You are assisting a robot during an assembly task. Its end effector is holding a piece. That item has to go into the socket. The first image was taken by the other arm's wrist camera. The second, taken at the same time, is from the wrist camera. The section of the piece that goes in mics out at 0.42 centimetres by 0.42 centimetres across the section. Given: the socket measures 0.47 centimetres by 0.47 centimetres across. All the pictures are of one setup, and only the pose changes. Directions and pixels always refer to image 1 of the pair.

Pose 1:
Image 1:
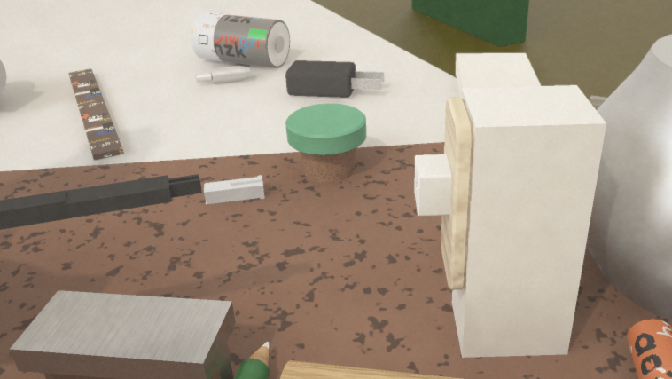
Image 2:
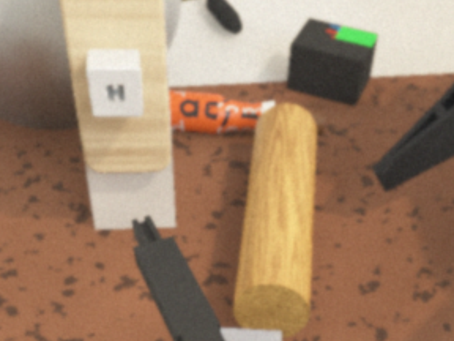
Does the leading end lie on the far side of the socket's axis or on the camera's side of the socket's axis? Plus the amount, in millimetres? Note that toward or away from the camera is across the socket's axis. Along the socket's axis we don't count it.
Camera's side, 9 mm
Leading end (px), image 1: (200, 183)
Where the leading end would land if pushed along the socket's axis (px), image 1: (418, 177)
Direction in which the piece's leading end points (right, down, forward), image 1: [0.95, -0.16, 0.26]

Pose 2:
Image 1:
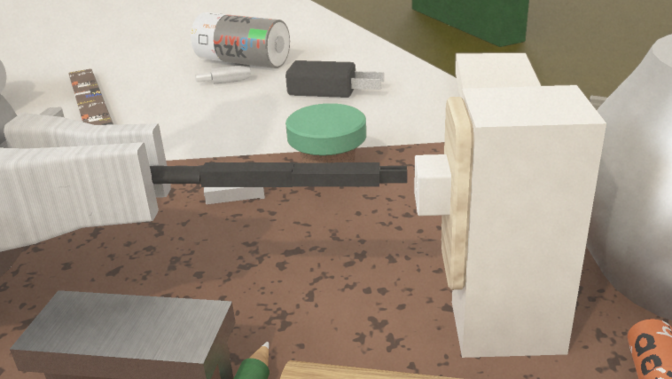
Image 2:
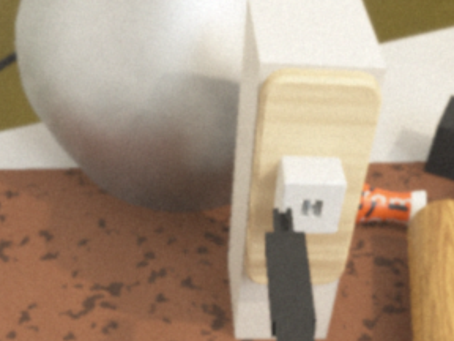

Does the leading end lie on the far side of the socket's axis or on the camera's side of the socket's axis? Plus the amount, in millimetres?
Far side, 6 mm

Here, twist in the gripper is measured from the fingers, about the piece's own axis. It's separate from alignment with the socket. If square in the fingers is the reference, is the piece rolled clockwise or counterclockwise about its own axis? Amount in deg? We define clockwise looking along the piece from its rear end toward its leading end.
0°
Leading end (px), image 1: (407, 174)
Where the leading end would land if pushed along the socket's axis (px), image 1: (414, 174)
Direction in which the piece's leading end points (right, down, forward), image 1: [1.00, 0.00, -0.04]

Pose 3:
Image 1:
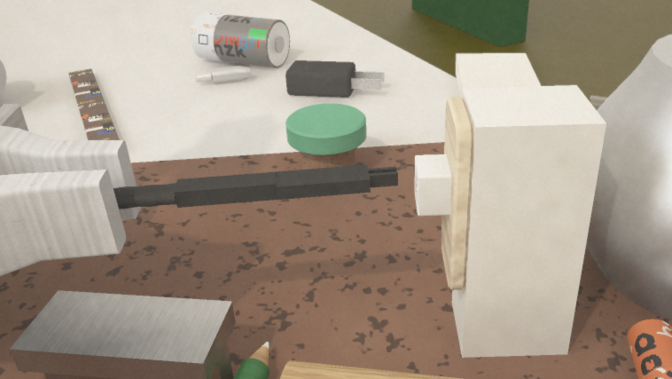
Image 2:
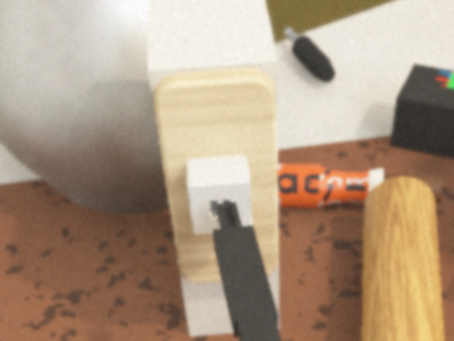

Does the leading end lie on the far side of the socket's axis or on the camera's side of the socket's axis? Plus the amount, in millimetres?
Camera's side, 3 mm

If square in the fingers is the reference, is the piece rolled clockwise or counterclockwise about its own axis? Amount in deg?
0°
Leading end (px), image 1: (397, 176)
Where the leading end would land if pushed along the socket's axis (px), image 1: (416, 175)
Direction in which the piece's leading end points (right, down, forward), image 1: [0.99, -0.08, 0.09]
